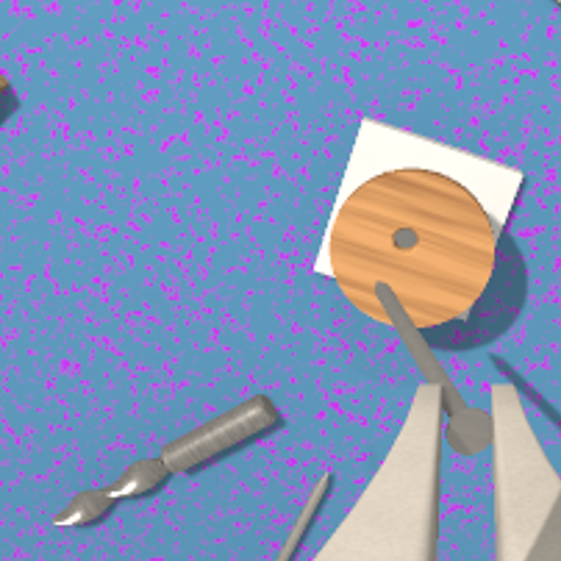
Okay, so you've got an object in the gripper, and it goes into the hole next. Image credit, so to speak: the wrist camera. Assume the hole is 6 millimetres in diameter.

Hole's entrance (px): (405, 241)

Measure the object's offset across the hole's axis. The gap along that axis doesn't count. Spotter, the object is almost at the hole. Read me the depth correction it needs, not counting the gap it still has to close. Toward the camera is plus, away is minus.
-3.8 mm

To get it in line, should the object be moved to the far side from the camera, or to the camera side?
To the far side from the camera, 3.8 mm.
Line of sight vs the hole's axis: 18.6 degrees
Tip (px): (377, 282)
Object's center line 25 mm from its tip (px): (403, 324)
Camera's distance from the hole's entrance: 26.1 cm
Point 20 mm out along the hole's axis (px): (400, 268)
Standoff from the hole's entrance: 0.0415 m

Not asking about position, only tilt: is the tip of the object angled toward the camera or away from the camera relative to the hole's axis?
Away

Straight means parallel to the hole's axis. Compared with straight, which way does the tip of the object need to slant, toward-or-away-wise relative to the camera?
Toward the camera
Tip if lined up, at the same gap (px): (394, 302)
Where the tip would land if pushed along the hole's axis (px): (390, 223)

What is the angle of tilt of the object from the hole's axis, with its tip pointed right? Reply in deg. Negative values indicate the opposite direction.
-15.6

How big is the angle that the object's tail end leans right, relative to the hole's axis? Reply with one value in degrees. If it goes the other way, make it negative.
15.6
